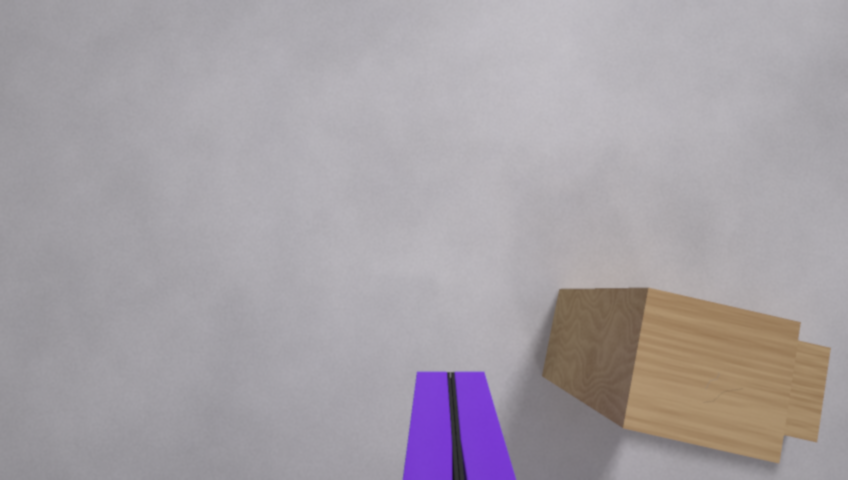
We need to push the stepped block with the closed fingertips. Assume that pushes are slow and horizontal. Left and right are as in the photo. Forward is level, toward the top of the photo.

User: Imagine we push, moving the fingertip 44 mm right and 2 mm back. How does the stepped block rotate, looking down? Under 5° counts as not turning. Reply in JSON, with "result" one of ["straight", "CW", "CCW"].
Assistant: {"result": "CCW"}

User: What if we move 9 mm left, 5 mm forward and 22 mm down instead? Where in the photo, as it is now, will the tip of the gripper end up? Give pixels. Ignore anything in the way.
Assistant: [410, 361]
